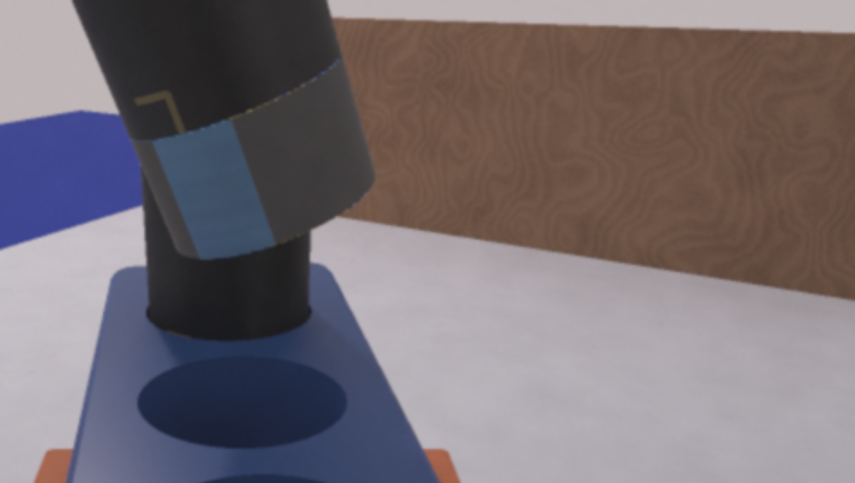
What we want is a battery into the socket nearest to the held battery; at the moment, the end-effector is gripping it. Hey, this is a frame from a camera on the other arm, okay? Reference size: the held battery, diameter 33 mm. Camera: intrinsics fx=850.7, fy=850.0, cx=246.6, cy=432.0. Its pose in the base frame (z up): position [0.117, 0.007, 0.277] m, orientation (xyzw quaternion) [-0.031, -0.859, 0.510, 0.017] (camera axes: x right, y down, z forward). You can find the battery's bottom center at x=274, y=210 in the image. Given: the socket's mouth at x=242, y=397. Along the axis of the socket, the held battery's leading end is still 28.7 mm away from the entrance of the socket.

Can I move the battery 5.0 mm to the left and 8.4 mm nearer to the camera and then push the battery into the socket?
Not yet. Swing the battery's top 20° to the right and 4° further from the camera, pivoting on its bottom. Then make that move, and slide it straight in.

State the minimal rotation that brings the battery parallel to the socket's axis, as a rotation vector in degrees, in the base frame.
[2, -20, 0]

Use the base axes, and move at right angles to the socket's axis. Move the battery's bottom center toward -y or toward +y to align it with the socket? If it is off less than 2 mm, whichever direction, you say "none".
+y

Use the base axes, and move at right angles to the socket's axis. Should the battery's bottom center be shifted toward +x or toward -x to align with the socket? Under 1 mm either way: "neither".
+x

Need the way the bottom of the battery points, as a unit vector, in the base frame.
[-0.34, -0.04, -0.94]

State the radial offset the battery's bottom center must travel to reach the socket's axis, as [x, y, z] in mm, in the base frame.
[5.6, 7.9, 0.0]
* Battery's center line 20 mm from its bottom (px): x=229, y=82
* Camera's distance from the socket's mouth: 14.0 cm
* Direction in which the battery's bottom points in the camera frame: [0.34, 0.79, 0.50]
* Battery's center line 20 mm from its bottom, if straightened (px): x=275, y=72
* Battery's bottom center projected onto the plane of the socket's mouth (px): x=271, y=376
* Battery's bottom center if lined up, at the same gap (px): x=241, y=223
